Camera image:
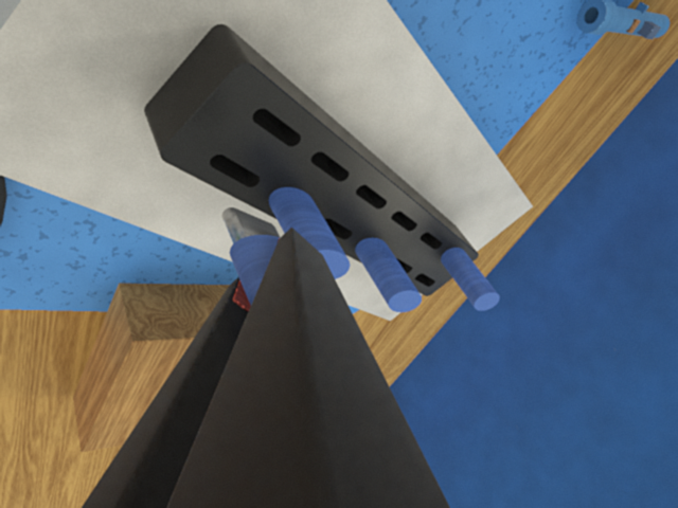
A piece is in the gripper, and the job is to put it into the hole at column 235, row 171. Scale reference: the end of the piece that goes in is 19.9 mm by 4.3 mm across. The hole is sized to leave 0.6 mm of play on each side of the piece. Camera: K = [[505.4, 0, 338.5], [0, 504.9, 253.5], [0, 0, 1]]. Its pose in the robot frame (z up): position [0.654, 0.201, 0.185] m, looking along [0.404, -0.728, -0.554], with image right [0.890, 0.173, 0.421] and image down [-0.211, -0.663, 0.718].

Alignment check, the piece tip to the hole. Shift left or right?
right
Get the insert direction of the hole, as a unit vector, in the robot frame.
[0.00, 0.00, -1.00]
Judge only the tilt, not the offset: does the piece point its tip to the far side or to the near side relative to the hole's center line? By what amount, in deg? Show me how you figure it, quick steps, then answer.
Tip at [249, 220]
10 mm back along its center line: [261, 247]
If it were straight, that would be at [261, 246]
The difference has a component of 1.1 px to the far side
At about 2.32 px/mm, that's 1.1 / 2.32 = 0.5 mm
Its back end leans asin(0.5 / 10) = 3° that way, so its tip points to the near side
Answer: 3° to the near side
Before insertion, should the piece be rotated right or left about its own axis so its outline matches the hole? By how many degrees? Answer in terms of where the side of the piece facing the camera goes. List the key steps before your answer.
Across its tip, its midline runs from [244, 225] to [253, 215]
Matched to the hole, that would run from [244, 225] to [254, 216]
So it's rolled about 2° left
Answer: 2° right
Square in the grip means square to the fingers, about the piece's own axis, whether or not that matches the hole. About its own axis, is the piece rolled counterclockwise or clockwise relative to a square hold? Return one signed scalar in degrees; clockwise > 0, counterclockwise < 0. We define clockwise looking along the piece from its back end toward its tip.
0
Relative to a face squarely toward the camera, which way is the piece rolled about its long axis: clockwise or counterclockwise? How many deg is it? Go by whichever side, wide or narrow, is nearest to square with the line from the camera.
30° counterclockwise
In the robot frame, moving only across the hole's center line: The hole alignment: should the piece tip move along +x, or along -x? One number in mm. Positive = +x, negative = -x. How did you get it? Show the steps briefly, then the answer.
Move right ≈ 2.9 mm, along [0.94, 0.35, 0.00]
Move to the far side ≈ 8.8 mm, along [0.35, -0.94, 0.00]
x: 2.9 × 0.94 + 8.8 × 0.35 = 5.8 mm
Answer: 5.8
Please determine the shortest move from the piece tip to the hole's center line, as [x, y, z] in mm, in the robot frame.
[5.8, -7.3, 0.0]
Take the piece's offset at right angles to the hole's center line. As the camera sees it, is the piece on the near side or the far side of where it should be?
the near side
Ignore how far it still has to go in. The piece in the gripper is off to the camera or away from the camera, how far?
To the camera, 8.8 mm.
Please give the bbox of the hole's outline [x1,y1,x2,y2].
[210, 154, 259, 187]
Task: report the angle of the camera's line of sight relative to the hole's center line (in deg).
43
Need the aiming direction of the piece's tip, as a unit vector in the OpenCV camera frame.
[-0.42, -0.74, 0.51]
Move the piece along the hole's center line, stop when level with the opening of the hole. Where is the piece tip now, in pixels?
[218, 156]
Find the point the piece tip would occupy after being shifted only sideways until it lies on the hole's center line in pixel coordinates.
[266, 234]
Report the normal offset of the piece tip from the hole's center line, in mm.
9.3
